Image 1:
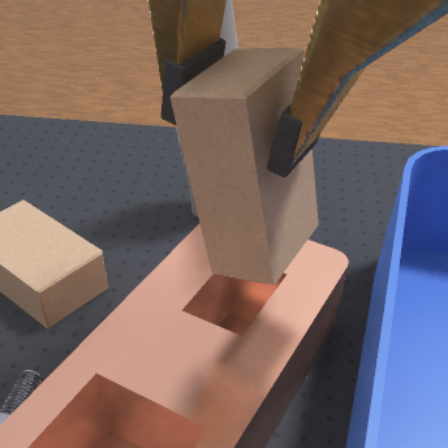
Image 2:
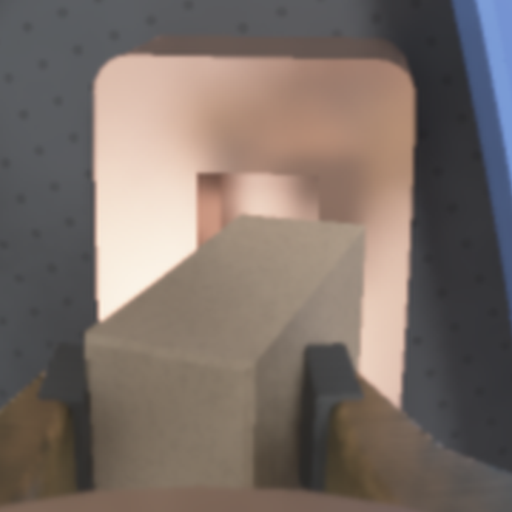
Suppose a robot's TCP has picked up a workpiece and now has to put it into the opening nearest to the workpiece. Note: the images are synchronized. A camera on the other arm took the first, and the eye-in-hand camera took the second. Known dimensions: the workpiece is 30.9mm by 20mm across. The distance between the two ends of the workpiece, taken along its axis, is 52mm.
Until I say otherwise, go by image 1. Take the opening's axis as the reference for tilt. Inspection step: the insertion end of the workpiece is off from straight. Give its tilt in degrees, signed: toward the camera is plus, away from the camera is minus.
5°

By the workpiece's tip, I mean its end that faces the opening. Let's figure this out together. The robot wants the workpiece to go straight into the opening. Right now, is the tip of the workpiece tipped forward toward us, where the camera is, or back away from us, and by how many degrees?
Forward toward us, 5 degrees.

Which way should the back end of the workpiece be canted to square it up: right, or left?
It should be canted right.

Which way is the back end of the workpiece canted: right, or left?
It's canted left.

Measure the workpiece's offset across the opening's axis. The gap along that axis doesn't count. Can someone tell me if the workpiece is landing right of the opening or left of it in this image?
It's landing right of it.

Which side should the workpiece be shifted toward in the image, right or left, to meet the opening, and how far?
Left, 8.7 mm

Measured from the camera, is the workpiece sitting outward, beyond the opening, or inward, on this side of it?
Inward
